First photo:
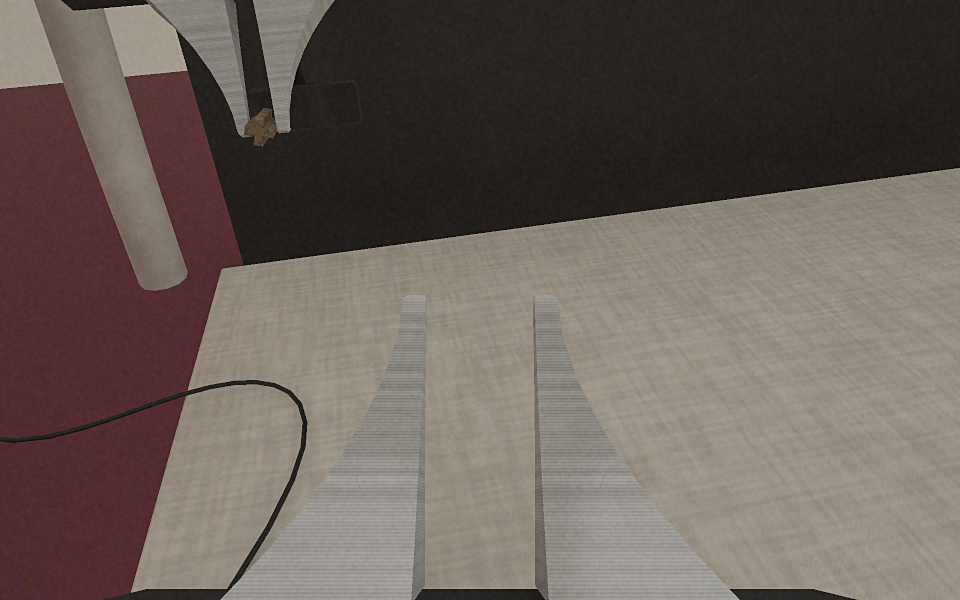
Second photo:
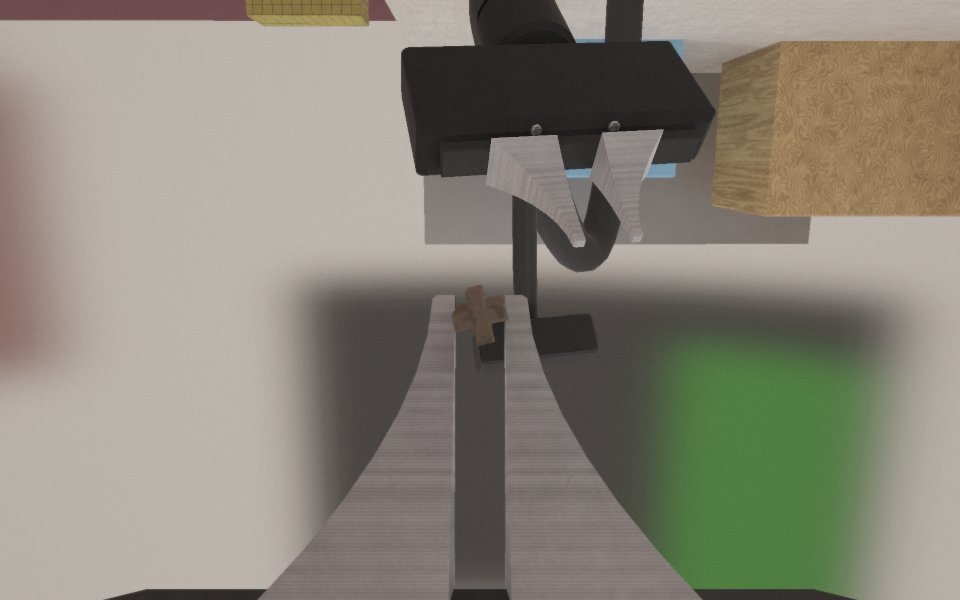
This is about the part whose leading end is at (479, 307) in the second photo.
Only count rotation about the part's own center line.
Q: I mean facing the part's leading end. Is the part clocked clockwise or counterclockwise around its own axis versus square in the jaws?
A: clockwise
